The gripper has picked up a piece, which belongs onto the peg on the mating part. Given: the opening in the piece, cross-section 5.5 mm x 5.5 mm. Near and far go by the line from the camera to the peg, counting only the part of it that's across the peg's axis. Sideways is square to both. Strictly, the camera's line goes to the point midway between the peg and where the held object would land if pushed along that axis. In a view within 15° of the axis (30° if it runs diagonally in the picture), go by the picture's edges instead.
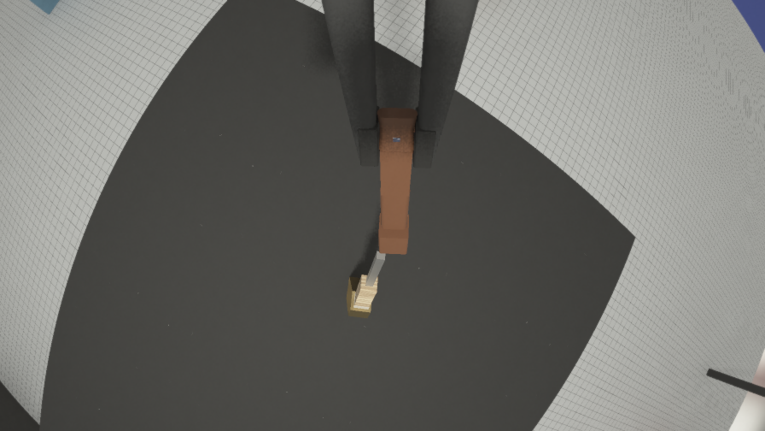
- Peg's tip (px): [381, 255]
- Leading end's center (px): [393, 242]
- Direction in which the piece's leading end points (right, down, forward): [0.02, 0.55, 0.83]
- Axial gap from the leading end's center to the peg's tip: 28 mm
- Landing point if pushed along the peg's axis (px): [383, 264]
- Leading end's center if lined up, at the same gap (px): [390, 232]
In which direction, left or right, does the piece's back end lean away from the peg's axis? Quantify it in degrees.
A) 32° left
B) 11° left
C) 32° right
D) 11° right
B
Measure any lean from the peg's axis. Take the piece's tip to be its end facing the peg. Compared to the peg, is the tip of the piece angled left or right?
Right.
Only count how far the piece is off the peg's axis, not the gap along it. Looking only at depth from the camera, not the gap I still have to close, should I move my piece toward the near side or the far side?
Toward the far side.
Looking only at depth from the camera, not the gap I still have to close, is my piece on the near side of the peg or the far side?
It's on the near side.
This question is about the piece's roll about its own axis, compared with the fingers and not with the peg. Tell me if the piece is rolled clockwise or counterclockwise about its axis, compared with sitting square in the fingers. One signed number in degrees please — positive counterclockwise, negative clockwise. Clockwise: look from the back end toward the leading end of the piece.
0
